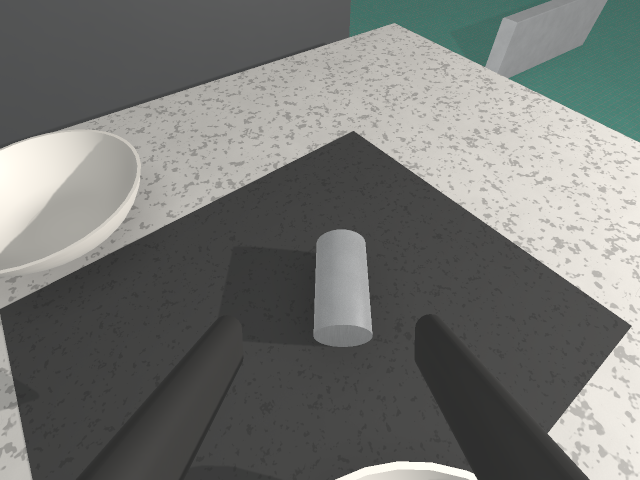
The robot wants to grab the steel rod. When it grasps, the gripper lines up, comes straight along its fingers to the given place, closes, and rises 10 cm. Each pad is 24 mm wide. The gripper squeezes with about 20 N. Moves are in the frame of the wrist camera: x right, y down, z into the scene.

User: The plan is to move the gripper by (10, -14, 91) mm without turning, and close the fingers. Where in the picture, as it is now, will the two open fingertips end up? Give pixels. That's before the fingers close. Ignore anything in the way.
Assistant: (288, 281) and (391, 280)

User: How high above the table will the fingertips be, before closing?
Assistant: 36 mm

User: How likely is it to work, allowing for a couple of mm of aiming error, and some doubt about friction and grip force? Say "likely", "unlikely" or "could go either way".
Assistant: unlikely

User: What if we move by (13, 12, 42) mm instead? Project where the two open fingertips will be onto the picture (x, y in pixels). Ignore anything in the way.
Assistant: (284, 341) and (416, 340)

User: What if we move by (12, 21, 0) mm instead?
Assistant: (272, 394) and (444, 394)

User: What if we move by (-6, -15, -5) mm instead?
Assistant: (225, 309) and (403, 307)

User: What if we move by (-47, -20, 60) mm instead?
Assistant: (185, 277) and (303, 276)
